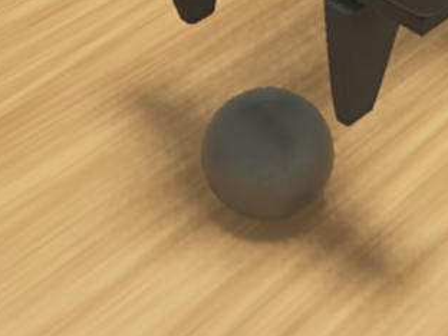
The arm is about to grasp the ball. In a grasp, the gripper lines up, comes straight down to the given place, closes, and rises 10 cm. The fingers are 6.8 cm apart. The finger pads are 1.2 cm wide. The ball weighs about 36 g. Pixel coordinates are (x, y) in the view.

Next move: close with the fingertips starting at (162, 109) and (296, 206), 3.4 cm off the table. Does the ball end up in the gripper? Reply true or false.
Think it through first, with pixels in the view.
Way in: clear.
The fingers overlap it by 1.0 cm from their tips.
They meet a corner or a slope.
That's too steep for friction to hold.
Answer: false
